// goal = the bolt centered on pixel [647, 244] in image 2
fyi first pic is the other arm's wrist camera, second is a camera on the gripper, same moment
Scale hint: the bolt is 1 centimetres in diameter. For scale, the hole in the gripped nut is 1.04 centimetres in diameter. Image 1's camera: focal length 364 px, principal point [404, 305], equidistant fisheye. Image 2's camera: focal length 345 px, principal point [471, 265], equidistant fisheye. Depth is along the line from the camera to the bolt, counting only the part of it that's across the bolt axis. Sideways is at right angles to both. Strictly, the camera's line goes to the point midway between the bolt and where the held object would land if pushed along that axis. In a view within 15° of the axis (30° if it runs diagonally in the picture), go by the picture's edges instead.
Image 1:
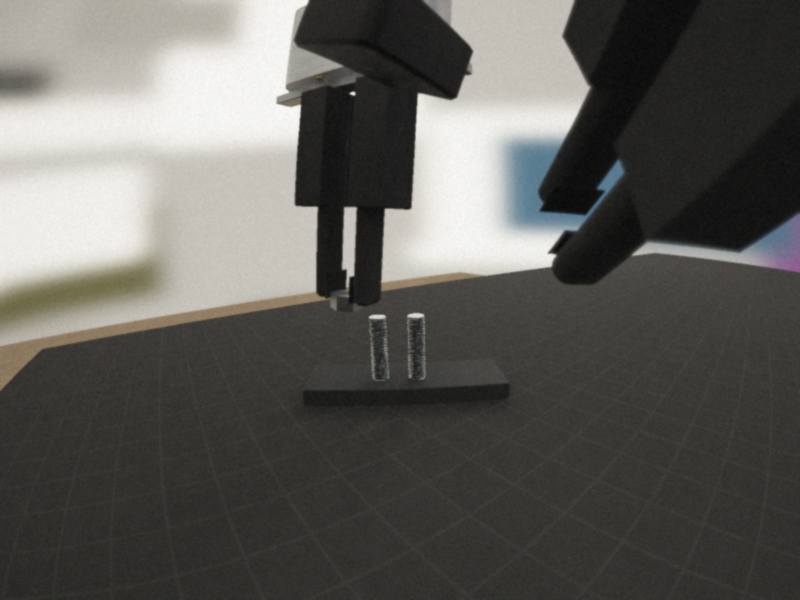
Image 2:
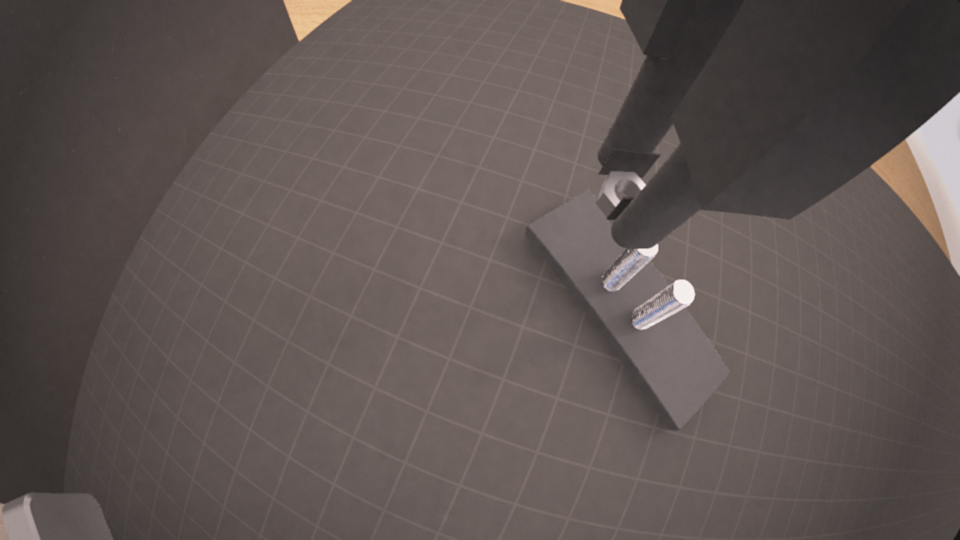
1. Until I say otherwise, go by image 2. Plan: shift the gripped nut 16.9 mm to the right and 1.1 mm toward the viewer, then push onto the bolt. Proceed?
No. Swing the gripped nut's upper end 4 deg to the left and 3 deg away from the viewer, pivoting on its lower end. Then make that move, and slide it straight on.
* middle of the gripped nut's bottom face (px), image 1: [346, 308]
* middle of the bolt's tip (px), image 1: [377, 316]
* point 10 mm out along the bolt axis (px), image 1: [376, 299]
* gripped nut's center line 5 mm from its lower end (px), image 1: [347, 299]
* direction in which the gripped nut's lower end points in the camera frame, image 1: [-0.06, 0.97, 0.26]
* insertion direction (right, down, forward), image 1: [0.03, 0.98, 0.21]
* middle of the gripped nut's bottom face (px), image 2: [619, 204]
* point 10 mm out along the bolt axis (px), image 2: [659, 231]
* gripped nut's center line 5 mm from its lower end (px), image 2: [624, 197]
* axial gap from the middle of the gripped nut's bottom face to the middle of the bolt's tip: 6.1 mm
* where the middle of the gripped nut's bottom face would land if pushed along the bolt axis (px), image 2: [613, 213]
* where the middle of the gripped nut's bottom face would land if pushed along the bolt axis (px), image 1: [347, 318]

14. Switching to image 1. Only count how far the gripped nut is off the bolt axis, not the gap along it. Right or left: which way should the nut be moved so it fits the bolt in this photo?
right

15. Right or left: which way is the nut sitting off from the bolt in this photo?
left
